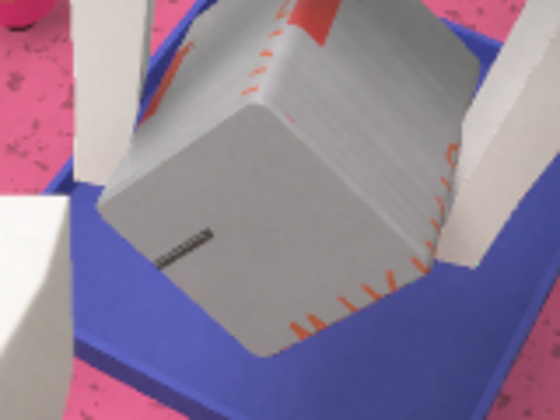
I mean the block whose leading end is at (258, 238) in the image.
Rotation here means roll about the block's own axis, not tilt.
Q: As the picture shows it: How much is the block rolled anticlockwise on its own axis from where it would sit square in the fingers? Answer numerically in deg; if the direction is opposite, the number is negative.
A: -31
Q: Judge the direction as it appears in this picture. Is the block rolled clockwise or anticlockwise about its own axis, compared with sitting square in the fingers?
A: clockwise
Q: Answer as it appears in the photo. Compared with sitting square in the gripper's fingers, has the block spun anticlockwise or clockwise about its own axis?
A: clockwise
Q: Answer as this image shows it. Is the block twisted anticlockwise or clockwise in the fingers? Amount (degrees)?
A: 31° clockwise
